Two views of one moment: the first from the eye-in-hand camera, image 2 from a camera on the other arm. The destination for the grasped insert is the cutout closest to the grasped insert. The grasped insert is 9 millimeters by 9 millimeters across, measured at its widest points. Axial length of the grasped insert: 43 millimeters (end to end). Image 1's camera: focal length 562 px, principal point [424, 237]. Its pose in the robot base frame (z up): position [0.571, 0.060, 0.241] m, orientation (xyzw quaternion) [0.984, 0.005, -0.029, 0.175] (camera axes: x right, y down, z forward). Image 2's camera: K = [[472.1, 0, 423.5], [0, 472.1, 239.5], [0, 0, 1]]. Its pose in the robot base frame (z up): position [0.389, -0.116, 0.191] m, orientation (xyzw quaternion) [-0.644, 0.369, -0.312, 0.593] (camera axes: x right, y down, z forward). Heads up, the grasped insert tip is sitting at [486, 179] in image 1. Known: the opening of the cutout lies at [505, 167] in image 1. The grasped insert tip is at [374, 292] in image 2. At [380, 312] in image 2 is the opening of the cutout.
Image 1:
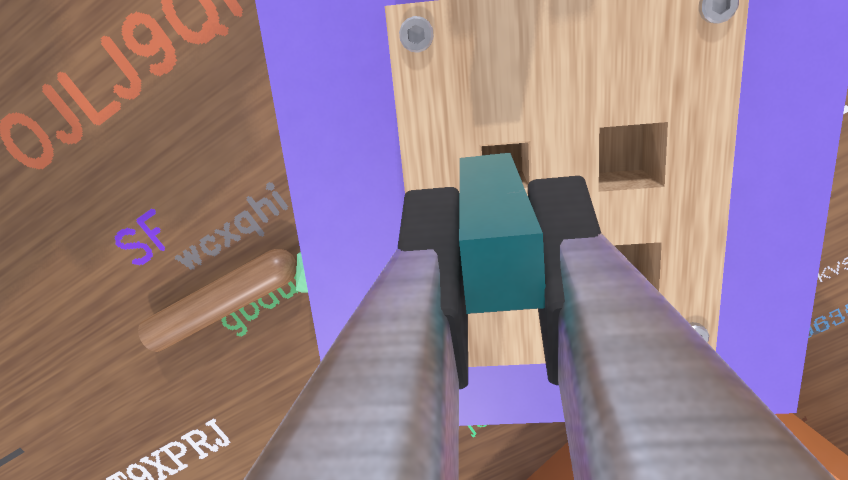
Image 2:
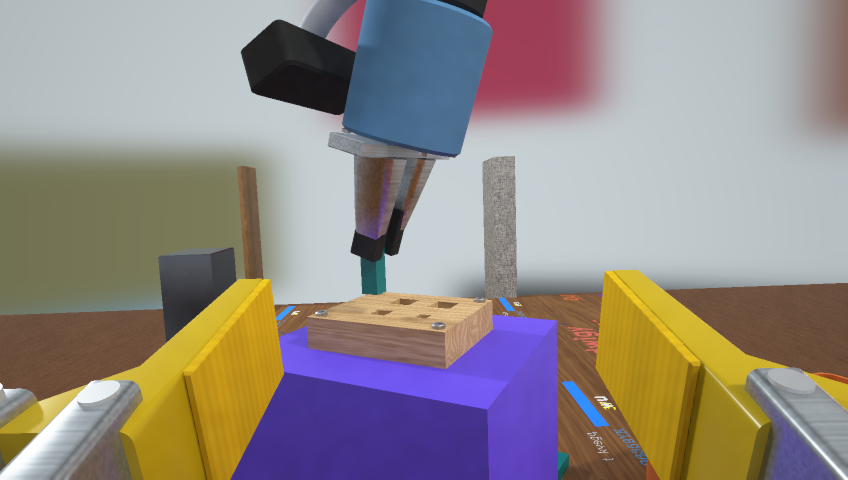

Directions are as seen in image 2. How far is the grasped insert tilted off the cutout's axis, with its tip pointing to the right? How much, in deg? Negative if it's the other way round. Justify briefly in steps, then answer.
Tip at [374, 292]
10 mm back along its center line: [373, 273]
If it were straight, that would be at [373, 273]
The difference has a component of 0.0 px to the left
At about 1.96 px/mm, that's 0.0 / 1.96 = 0.0 mm
Its tail end leans asin(0.0 / 10) = 0° that way
Answer: 0
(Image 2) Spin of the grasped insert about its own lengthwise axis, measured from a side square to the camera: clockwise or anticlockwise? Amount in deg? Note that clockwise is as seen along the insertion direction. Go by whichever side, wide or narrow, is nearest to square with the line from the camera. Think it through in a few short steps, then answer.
Across its tip, its midline runs from [366, 292] to [381, 293]
Square to the camera, that would run from [365, 293] to [383, 292]
So it's rolled about 32° clockwise
Answer: clockwise, 32 deg
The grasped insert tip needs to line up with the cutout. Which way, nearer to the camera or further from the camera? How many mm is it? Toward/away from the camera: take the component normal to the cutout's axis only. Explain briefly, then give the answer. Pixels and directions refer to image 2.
Image 2: tip at [374, 292], cutout at [380, 312]
Image 1: tip at [486, 179], cutout at [505, 167]
Let g be the gap along the axis, d the offset away from image 2's camera, and s the offset to the right in image 2
s ≈ -3.0 mm
In image 2 it looks 10.2 mm out along the axis: 0.97 g + 0.25 d = 10.2
In image 1 it looks -4.0 mm across the axis (right is positive): 0.95 d + 0.31 s = -4.0
Solving: g = 11.3 mm, d = -3.2 mm
Answer: further, 3.2 mm
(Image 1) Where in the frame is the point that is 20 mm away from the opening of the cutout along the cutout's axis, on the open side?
[514, 194]
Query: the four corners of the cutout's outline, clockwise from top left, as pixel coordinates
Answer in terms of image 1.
[481, 146], [528, 142], [529, 188], [484, 191]
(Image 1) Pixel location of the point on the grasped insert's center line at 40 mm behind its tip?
[501, 265]
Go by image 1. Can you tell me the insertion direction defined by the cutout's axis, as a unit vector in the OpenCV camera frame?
[0.06, -0.34, 0.94]
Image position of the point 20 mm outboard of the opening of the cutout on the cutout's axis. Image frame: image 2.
[379, 274]
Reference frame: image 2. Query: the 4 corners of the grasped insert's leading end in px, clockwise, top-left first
[362, 293], [371, 290], [386, 291], [377, 295]
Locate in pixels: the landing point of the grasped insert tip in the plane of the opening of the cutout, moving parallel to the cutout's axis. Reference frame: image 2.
[375, 314]
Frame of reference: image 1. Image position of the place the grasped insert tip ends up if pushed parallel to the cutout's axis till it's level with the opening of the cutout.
[484, 165]
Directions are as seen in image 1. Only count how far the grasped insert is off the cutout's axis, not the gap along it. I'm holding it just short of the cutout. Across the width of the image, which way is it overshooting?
To the left.
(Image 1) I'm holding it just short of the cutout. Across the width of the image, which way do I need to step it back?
To the right.
